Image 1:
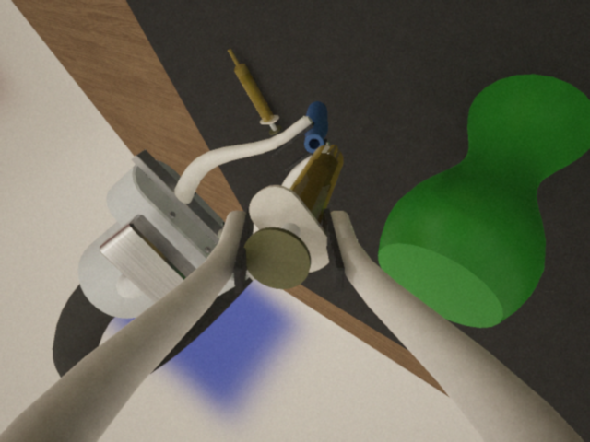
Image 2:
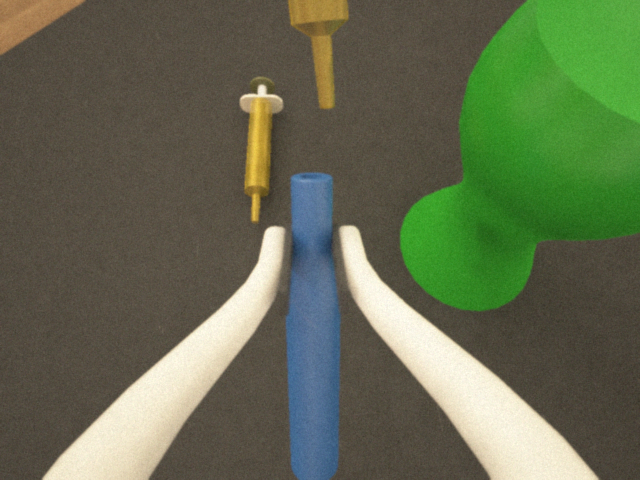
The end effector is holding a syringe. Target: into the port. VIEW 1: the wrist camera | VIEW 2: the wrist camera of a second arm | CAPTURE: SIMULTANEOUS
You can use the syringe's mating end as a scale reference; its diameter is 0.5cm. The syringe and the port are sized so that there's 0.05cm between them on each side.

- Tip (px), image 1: (334, 148)
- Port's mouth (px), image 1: (314, 143)
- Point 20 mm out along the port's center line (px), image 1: (313, 154)
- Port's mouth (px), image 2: (311, 176)
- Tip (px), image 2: (327, 107)
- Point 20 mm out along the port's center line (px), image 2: (310, 94)
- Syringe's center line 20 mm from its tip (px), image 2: (319, 23)
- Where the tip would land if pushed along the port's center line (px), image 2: (327, 169)
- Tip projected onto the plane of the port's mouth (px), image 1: (333, 139)
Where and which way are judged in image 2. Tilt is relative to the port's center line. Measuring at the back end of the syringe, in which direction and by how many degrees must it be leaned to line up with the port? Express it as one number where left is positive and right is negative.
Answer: -5.6°
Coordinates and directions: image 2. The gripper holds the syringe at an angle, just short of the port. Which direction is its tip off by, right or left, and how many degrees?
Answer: Right, 5.6 degrees
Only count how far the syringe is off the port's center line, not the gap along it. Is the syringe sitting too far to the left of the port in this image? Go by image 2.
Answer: No
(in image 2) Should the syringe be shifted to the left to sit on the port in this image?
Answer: Yes
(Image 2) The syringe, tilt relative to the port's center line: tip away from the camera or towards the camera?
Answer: Away
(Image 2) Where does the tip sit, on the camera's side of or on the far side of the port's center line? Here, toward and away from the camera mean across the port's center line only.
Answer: Far side
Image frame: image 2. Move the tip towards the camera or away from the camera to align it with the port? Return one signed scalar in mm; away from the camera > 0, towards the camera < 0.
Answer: -9.6
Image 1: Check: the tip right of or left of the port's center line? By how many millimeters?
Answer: Right, 10.2 mm
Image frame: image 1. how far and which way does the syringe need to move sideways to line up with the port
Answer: 10.2 mm left
